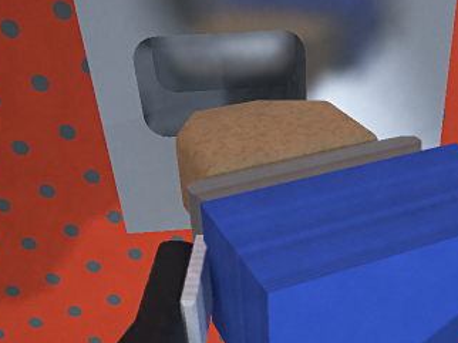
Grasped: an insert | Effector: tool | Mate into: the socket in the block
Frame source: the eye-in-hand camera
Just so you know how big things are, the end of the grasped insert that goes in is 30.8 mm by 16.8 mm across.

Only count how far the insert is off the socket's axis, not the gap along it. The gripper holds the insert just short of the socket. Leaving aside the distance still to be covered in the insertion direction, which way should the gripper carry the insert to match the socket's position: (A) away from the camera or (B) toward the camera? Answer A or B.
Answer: B

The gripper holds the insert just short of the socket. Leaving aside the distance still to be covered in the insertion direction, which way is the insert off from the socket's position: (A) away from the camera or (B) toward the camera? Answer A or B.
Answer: A

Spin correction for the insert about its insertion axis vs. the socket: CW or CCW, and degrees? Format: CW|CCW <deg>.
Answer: CCW 1.8

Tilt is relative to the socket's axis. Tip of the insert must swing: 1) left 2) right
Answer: 2

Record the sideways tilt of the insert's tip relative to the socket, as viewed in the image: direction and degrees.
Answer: Left, 21.6°

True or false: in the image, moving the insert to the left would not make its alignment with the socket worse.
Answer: True
